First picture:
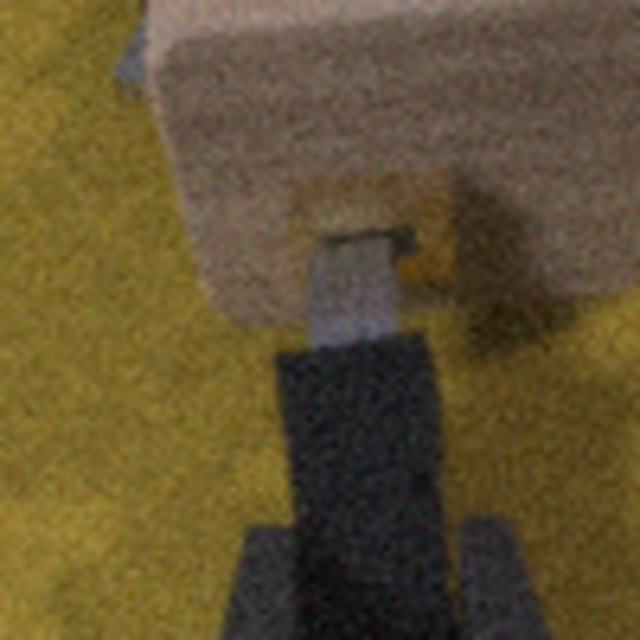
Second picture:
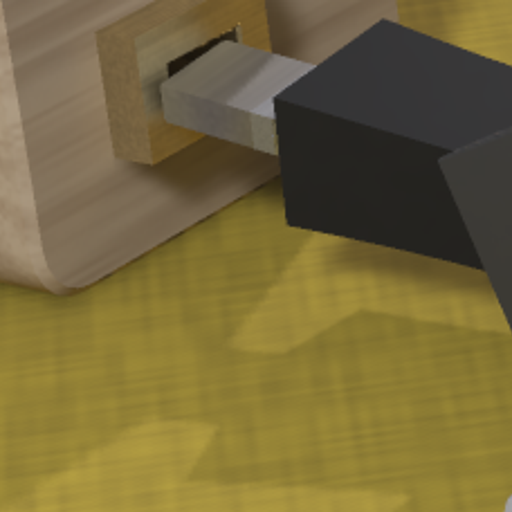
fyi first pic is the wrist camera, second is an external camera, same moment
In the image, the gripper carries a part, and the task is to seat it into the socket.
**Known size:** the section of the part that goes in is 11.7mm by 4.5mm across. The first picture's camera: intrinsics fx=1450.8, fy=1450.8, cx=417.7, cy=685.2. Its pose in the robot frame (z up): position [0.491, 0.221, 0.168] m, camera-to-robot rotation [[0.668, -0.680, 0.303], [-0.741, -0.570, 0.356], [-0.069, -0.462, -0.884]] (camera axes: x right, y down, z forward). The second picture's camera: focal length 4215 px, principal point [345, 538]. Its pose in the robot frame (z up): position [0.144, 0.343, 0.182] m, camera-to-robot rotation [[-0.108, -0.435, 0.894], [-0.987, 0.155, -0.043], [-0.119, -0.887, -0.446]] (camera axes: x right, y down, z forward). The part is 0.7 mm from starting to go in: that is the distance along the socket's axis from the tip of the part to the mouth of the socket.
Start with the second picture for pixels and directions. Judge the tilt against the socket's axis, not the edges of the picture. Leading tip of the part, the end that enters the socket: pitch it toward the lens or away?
Away

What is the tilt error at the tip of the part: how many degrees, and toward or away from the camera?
4° toward the camera

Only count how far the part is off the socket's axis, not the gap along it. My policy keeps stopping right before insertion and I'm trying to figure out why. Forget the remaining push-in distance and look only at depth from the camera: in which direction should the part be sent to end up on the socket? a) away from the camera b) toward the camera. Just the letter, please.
a

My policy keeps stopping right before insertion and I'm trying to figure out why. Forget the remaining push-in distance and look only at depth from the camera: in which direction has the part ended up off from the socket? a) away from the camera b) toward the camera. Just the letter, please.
b

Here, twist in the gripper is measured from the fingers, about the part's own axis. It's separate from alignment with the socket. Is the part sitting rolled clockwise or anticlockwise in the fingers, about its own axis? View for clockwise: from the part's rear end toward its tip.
Anticlockwise

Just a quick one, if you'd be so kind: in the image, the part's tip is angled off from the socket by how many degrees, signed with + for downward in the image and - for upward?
-6°

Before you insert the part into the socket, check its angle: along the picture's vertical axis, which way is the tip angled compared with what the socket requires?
Up

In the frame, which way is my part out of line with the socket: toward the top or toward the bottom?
bottom
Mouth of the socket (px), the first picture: [372, 246]
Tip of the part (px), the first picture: [349, 253]
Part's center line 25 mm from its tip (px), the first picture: [362, 411]
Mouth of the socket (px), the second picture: [207, 67]
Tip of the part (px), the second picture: [193, 79]
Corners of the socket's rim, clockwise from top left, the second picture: [169, 65], [238, 28], [244, 69], [175, 107]
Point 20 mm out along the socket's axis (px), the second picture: [348, 90]
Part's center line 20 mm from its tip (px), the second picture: [338, 122]
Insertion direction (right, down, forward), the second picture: [-0.78, -0.19, 0.59]
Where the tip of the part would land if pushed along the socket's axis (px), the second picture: [188, 79]
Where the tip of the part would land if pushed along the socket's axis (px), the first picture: [348, 249]
